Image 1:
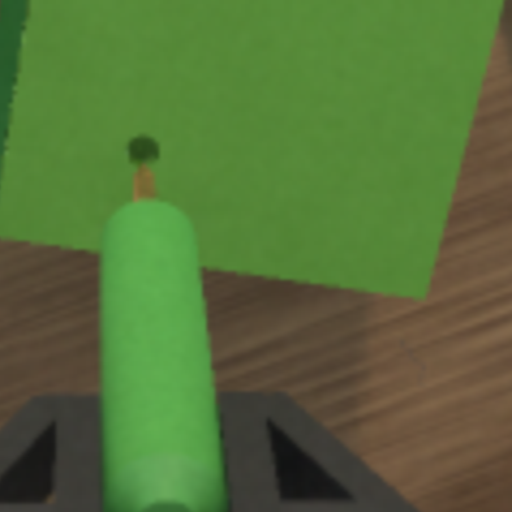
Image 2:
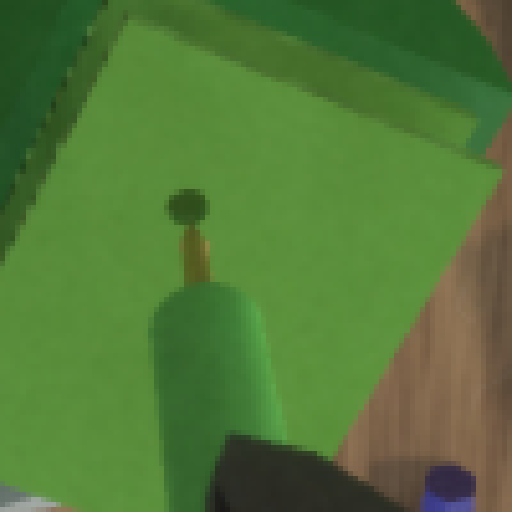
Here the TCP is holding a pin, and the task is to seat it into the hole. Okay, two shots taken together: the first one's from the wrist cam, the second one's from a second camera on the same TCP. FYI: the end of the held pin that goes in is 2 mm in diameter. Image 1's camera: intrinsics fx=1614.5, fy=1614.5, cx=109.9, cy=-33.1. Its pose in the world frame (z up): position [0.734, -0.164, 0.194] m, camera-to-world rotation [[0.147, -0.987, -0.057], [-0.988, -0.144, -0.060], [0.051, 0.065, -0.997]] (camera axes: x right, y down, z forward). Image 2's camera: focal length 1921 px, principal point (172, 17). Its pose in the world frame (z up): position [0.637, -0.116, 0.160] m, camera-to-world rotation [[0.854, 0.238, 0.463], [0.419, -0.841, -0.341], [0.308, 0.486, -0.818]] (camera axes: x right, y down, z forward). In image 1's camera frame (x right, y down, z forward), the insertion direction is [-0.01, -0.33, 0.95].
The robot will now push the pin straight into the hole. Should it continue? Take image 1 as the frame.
Yes. It's lined up and straight, so push it straight in.
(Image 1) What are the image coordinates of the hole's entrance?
(142, 151)
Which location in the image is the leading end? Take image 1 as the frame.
(143, 164)
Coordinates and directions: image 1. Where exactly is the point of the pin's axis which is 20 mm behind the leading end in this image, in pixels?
(150, 276)
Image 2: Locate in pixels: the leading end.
(190, 224)
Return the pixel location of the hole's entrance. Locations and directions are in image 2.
(187, 207)
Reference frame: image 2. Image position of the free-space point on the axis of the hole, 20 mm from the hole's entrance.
(210, 353)
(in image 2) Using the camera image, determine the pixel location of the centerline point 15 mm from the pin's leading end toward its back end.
(206, 334)
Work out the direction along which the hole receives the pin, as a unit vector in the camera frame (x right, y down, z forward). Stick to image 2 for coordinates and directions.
[-0.07, -0.40, 0.91]
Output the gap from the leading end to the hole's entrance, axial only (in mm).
3
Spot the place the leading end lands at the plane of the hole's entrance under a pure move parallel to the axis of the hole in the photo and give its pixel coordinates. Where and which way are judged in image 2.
(187, 207)
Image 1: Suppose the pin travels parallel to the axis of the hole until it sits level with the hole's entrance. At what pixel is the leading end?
(142, 151)
